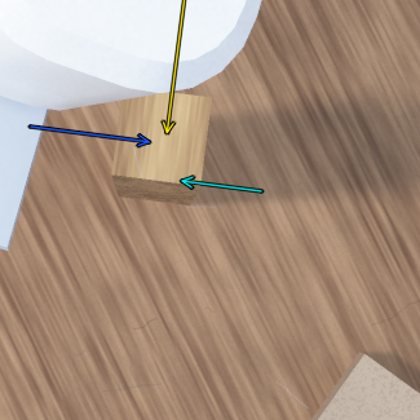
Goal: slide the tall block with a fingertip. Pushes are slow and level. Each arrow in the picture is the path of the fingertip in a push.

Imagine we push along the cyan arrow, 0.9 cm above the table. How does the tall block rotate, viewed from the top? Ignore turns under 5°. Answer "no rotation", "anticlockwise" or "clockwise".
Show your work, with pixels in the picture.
The push goes from [261, 191] to [182, 181].
In the picture, it goes mostly left.
The center of mass is at [160, 152]. Projected to the push's height, it's at [159, 162].
The push's line passes below the center of mass.
Pushing left, below the center of mass, turns it clockwise.
Answer: clockwise
